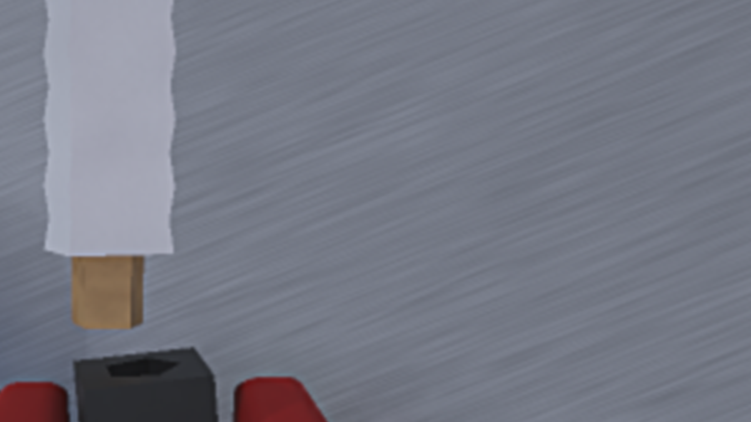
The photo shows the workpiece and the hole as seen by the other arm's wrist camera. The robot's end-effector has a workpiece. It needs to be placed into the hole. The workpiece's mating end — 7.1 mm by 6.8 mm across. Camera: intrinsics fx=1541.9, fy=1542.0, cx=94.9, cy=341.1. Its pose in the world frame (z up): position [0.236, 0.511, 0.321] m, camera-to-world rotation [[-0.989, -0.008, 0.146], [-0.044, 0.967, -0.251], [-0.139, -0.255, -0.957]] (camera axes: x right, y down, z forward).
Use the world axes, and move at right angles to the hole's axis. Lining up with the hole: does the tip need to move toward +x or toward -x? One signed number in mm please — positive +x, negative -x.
-4
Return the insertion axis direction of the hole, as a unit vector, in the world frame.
[-0.06, 0.88, -0.48]
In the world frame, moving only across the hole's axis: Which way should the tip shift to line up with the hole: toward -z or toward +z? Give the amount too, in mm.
6 mm +z
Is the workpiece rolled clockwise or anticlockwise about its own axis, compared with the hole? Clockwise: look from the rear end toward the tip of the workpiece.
anticlockwise
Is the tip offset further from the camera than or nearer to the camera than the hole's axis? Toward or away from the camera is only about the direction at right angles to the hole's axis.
further
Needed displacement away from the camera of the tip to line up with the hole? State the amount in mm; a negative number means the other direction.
-7
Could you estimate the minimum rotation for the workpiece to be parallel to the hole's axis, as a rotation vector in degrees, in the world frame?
[-6, 2, 4]
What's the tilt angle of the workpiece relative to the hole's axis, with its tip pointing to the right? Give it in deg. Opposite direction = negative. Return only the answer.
-5
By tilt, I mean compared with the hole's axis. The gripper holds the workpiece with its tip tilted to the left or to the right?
The tip is tilted to the left.
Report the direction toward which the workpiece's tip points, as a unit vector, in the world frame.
[0.02, 0.92, -0.39]
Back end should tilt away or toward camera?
toward
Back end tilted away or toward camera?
away
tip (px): (107, 325)
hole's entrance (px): (141, 367)
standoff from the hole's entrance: 3 mm
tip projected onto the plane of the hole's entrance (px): (110, 353)
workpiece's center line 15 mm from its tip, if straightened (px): (94, 174)
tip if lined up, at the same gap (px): (138, 338)
